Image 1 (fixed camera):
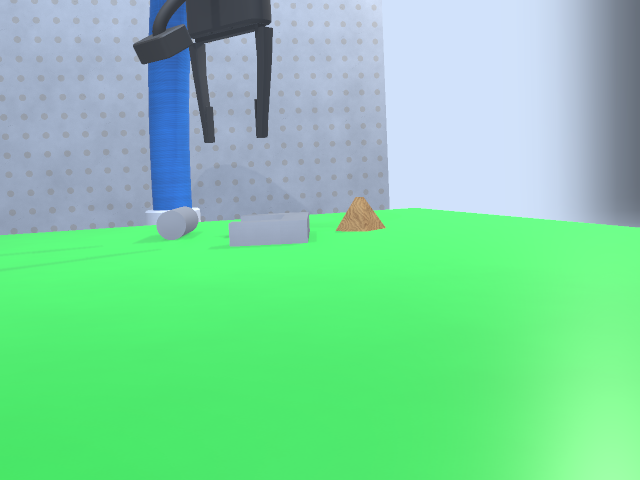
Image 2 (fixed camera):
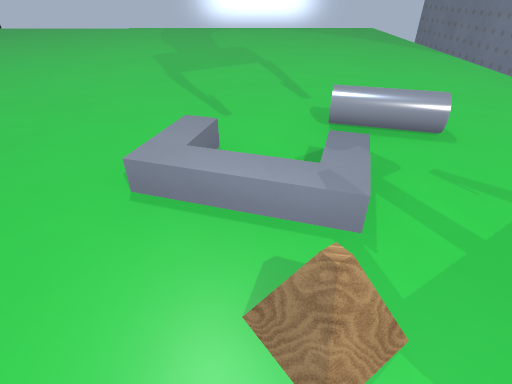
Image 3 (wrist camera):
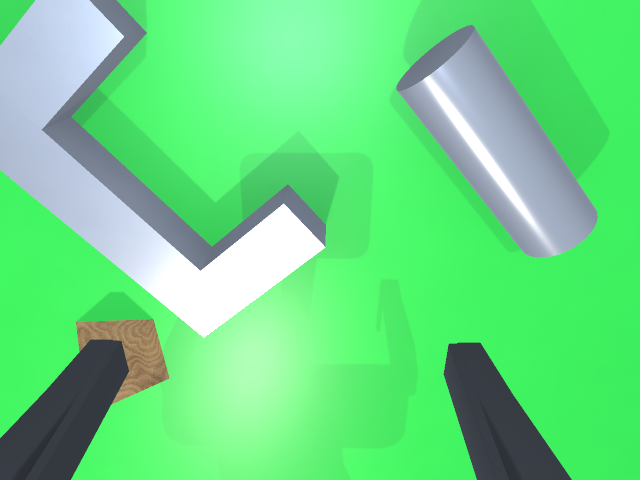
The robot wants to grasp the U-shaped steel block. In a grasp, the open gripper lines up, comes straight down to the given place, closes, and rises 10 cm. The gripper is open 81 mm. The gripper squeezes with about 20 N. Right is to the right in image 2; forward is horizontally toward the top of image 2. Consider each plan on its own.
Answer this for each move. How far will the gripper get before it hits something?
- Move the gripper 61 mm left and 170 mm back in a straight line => All the way
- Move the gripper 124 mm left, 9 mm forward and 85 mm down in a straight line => All the way
